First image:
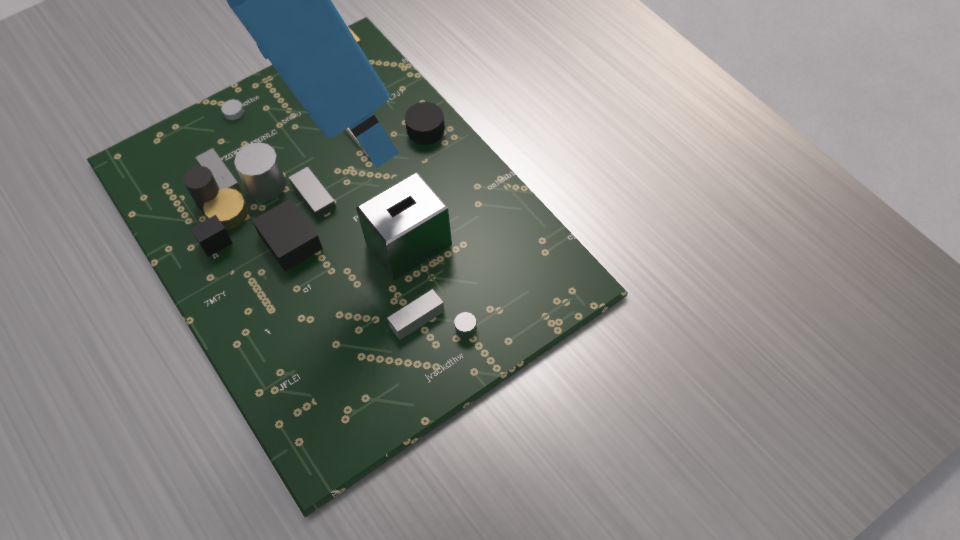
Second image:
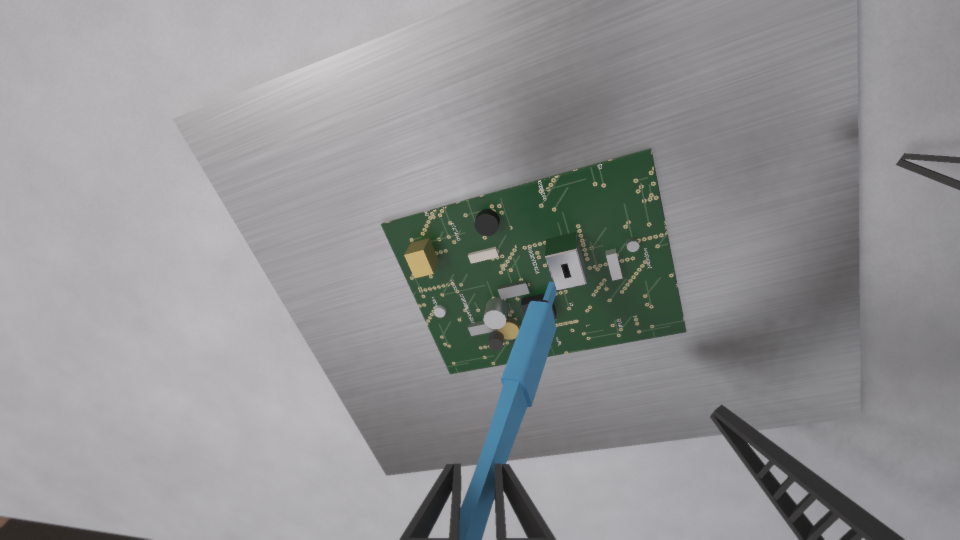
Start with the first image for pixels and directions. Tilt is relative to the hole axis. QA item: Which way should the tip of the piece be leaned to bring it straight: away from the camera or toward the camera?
The tip should be leaned 11° away from the camera.
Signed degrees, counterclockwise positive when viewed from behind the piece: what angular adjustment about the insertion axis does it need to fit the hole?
+8
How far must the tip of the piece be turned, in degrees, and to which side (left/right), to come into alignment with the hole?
18 degrees, left
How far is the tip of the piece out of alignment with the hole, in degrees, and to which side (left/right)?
18 degrees, right
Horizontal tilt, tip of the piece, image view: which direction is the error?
Right
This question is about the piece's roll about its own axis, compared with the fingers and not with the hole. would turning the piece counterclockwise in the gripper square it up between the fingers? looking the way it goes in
no
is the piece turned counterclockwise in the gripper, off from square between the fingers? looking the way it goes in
yes
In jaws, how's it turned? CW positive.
-16°
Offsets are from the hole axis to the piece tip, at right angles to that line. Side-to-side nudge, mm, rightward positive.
1 mm
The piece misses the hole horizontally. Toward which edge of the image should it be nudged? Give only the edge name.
right
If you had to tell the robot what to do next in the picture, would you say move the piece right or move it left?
I'd say move it right.
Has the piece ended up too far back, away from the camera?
Yes
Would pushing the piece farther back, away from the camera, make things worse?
Yes
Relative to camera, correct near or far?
Near
